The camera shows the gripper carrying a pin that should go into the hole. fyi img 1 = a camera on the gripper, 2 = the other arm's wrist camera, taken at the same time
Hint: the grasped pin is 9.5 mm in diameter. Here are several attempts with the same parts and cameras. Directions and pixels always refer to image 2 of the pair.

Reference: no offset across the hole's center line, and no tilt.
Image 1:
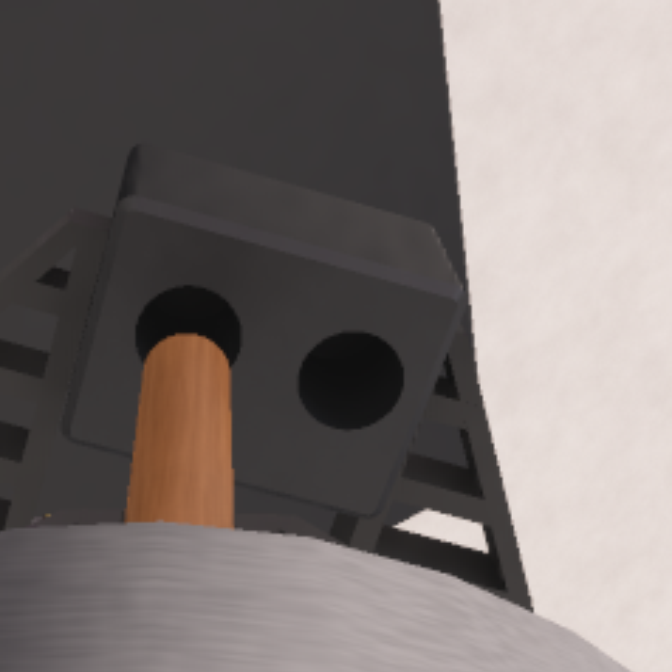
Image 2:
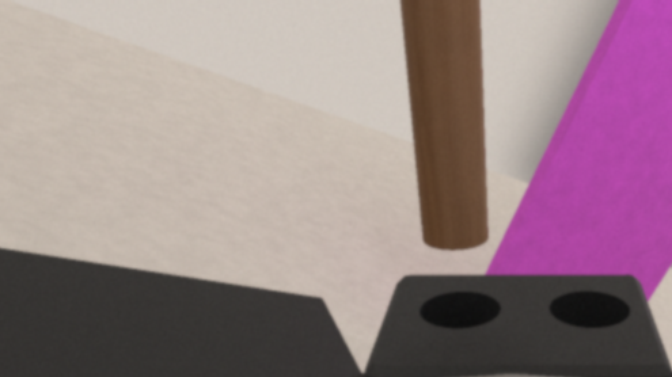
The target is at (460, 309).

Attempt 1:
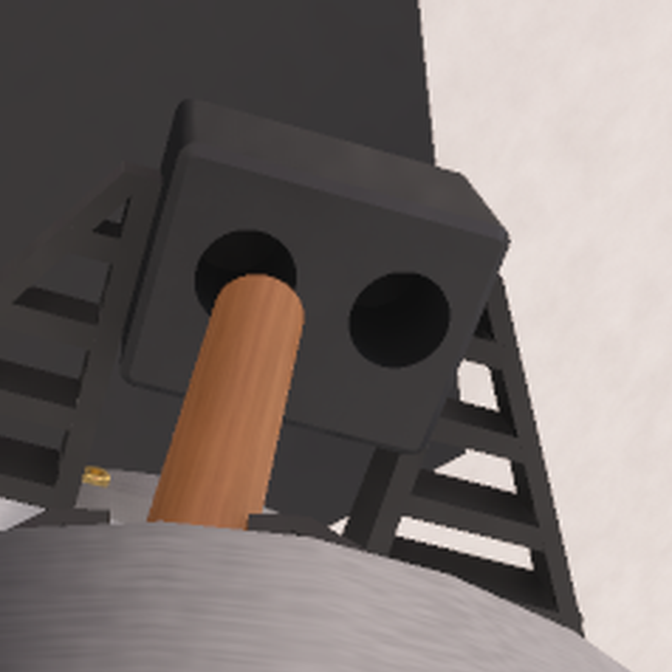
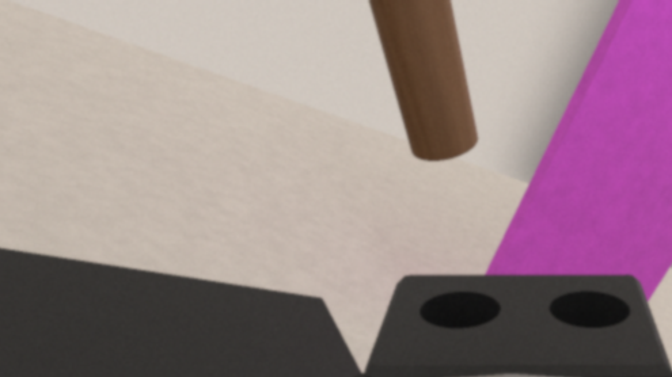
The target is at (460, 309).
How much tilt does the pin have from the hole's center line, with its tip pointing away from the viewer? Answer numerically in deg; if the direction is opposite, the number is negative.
+13
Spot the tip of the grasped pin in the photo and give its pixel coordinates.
(444, 143)
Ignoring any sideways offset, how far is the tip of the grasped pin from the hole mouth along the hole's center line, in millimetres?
23.6 mm

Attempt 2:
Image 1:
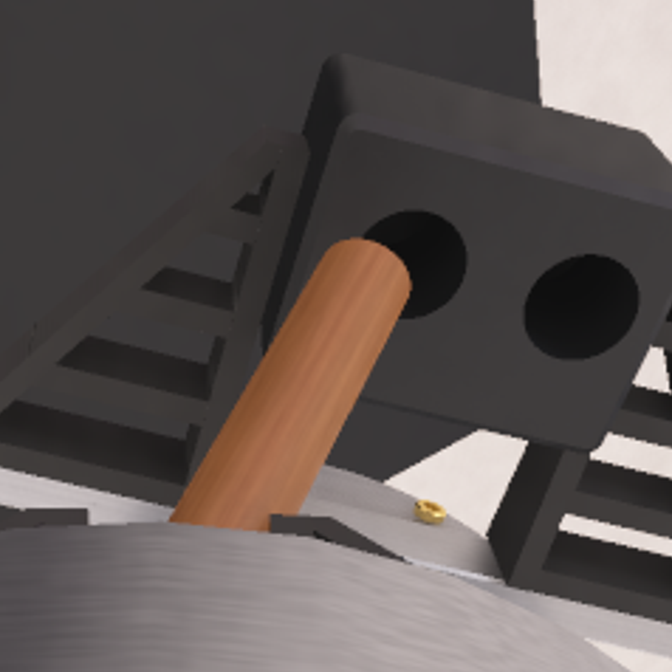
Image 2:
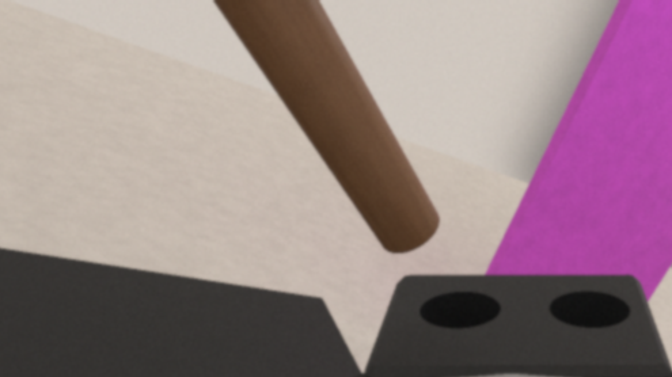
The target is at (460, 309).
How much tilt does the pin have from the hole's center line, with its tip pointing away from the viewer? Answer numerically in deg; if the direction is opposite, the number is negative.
+20
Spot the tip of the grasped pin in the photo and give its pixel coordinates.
(409, 229)
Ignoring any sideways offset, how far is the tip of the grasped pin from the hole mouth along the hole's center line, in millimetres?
12.1 mm
